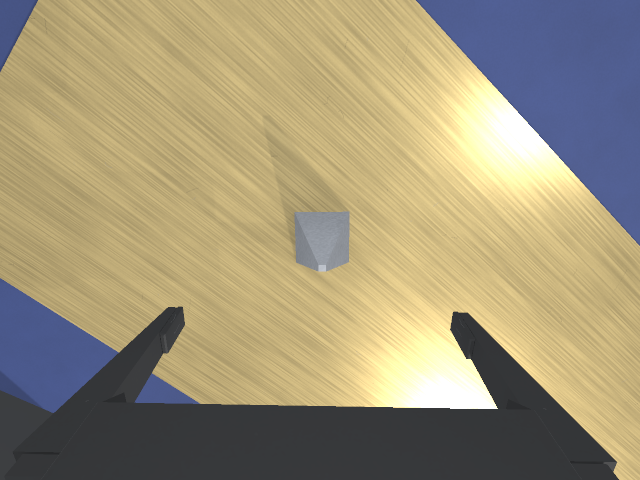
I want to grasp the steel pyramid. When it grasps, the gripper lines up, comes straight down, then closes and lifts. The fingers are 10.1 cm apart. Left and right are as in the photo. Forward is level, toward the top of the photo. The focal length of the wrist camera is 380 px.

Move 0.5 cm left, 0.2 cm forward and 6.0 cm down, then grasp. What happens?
It's held firmly, and lifts cleanly.

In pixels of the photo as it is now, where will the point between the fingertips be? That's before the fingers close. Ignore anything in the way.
[309, 252]

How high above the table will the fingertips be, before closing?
2.3 cm

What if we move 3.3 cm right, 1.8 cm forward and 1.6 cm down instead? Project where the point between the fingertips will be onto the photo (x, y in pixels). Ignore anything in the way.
[399, 258]
